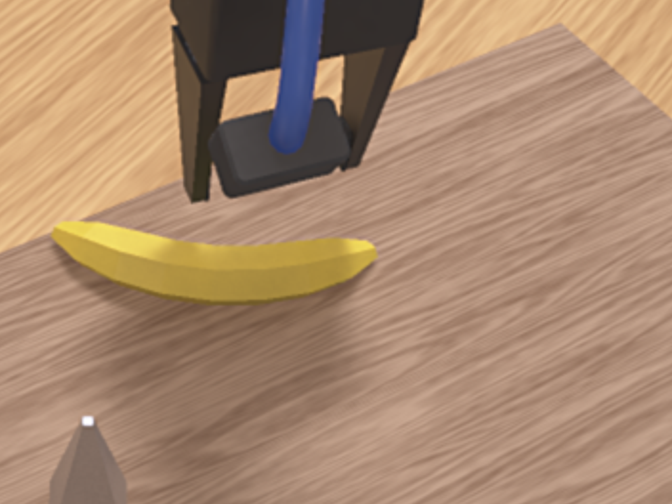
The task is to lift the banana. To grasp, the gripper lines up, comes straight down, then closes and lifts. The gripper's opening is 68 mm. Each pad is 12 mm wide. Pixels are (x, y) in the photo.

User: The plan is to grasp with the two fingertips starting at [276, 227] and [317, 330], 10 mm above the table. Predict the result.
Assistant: It's held firmly, and lifts cleanly.
